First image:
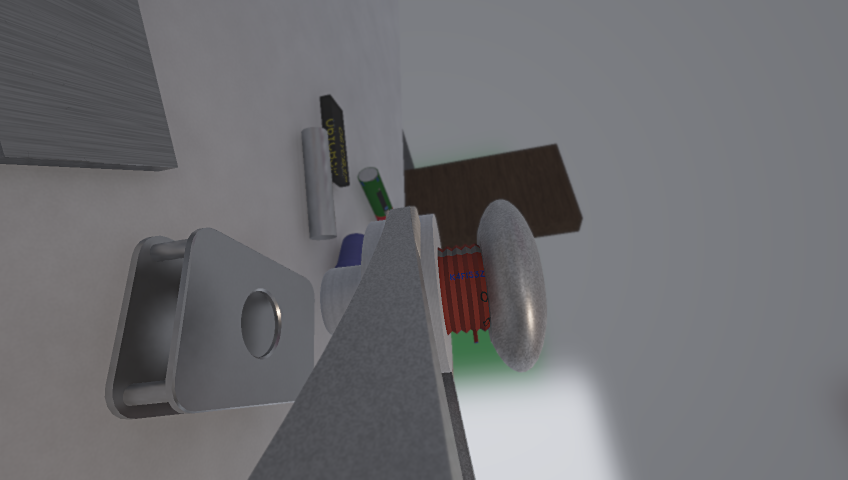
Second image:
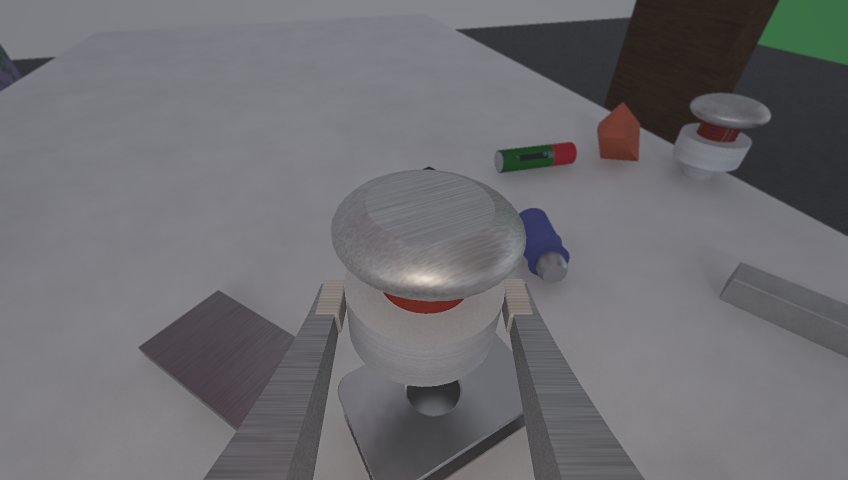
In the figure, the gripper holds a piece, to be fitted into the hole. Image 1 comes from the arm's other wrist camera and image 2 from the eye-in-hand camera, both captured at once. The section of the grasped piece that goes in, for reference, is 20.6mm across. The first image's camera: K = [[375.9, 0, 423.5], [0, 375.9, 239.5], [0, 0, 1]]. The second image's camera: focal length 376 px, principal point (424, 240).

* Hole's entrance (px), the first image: (262, 323)
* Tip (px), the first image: (332, 302)
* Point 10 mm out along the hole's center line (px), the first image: (291, 319)
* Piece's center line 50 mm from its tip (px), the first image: (497, 284)
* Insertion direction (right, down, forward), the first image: [-0.98, 0.15, 0.13]
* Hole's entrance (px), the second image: (433, 387)
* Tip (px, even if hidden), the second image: (419, 349)
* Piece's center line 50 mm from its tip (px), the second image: (428, 234)
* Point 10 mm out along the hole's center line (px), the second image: (433, 373)
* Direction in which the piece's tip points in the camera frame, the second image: [-0.05, 0.78, 0.62]
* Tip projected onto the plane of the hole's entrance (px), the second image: (420, 387)
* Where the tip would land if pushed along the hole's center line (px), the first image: (255, 312)
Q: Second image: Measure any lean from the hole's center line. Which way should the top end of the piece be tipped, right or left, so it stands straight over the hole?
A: It should be tipped left.
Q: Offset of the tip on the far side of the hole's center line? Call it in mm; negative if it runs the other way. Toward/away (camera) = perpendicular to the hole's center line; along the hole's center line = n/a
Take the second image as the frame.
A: 0
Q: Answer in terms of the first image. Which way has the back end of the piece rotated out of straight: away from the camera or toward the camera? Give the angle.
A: Away from the camera, 3°
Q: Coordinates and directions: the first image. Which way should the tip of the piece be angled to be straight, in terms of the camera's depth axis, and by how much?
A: Away from the camera, 3°
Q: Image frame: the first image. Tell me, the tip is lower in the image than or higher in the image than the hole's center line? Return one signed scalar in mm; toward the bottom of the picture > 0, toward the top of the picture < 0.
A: -4
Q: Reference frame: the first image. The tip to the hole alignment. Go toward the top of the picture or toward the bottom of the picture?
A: Down
